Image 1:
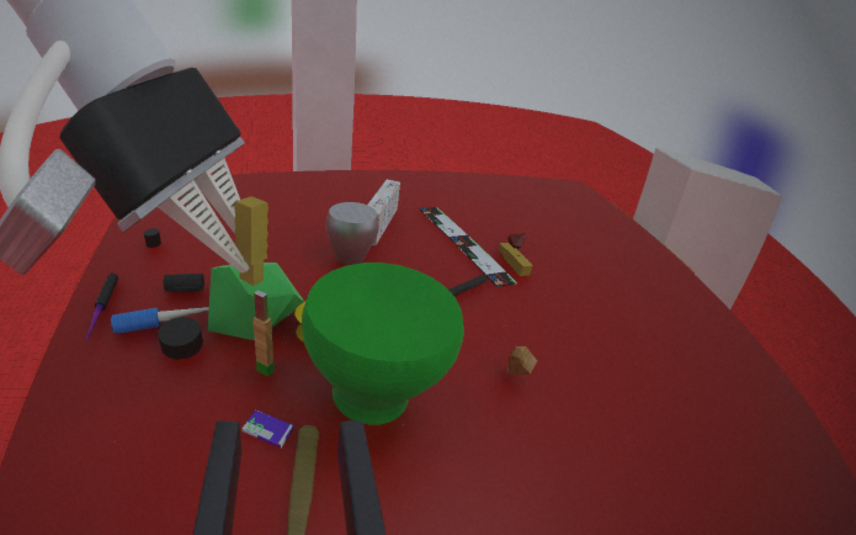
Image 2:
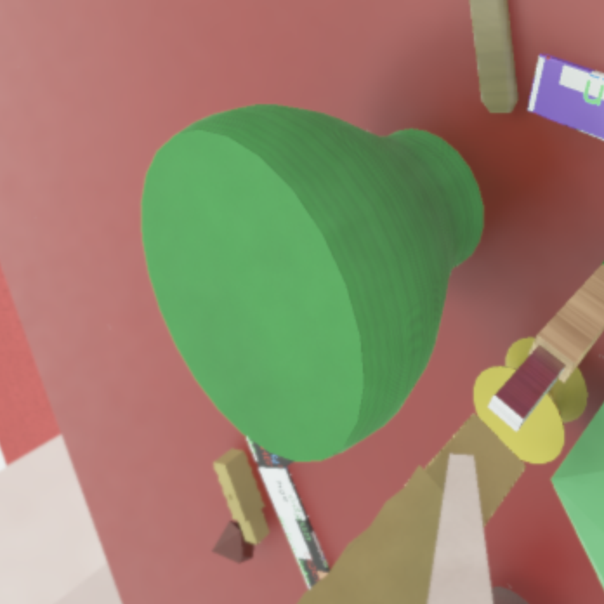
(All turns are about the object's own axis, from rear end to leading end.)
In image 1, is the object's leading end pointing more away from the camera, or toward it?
away
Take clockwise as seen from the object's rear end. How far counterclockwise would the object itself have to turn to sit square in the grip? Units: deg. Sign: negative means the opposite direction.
+24
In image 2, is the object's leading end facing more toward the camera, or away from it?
away
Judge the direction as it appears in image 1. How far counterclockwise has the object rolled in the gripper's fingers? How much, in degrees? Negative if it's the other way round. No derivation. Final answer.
-24
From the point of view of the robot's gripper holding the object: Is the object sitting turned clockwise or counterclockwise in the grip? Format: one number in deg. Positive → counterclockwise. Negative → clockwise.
-24
